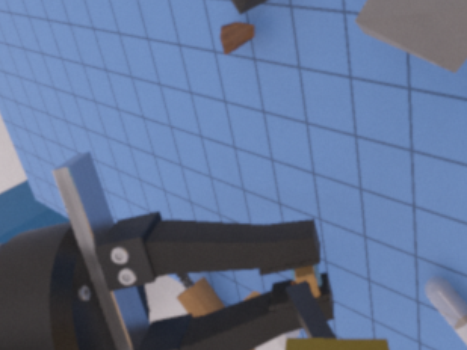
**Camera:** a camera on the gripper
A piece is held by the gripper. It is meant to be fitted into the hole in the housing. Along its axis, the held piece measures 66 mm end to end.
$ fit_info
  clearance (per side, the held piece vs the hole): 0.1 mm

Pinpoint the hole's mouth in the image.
[307, 287]
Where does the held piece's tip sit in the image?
[294, 285]
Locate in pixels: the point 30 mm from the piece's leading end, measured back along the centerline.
[318, 330]
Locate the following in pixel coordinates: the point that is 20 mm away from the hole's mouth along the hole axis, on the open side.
[312, 318]
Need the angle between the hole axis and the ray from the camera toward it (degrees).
27°
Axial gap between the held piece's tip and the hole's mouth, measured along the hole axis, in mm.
7.3 mm
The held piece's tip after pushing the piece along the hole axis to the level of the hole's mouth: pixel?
[293, 275]
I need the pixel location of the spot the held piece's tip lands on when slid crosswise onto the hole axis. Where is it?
[309, 298]
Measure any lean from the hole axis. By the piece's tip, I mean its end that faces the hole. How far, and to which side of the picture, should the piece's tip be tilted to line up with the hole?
9° to the right
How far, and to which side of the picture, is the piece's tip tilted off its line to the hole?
9° to the left
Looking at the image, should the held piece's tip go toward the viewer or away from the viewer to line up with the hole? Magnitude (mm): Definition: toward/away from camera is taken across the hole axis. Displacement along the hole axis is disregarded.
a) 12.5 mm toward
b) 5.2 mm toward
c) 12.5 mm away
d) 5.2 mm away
d
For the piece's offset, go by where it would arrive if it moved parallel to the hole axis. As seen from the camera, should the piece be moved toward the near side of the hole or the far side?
far
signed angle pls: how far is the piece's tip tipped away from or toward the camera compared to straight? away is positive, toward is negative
+2°
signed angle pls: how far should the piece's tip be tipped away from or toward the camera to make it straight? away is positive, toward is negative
-2°
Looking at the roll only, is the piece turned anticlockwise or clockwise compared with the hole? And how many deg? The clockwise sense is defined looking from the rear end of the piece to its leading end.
Can't tell exactly from this view: somewhere between 21° clockwise and 16° anticlockwise. I'd look again from closer, or from another side.
